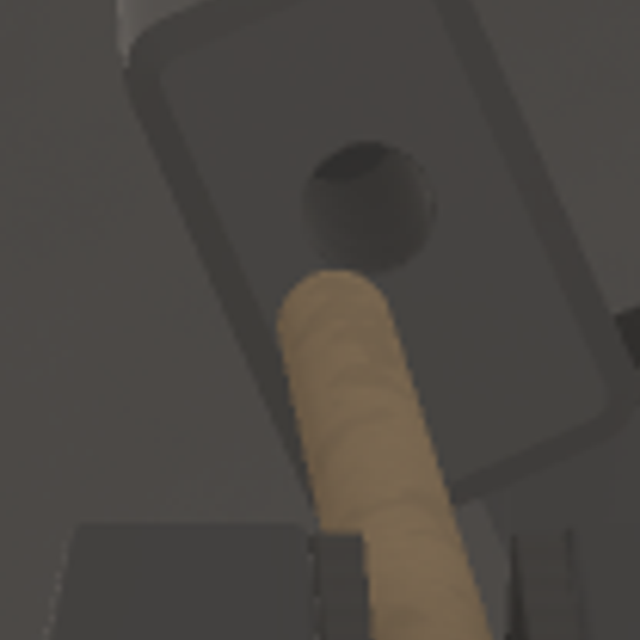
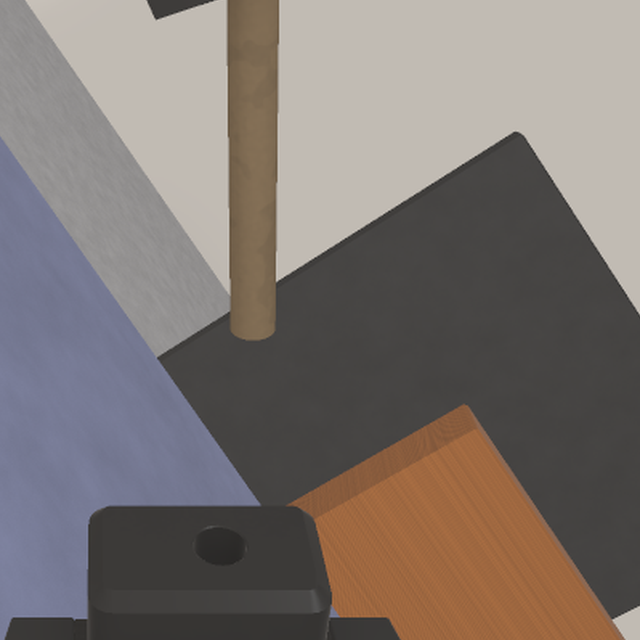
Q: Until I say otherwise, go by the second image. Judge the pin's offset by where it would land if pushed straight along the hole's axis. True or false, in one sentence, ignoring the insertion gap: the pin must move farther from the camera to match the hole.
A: False, it must not move farther from the camera.
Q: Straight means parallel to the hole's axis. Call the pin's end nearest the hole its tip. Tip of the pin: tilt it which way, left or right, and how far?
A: 4° to the left
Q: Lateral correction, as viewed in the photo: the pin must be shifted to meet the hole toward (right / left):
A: Left
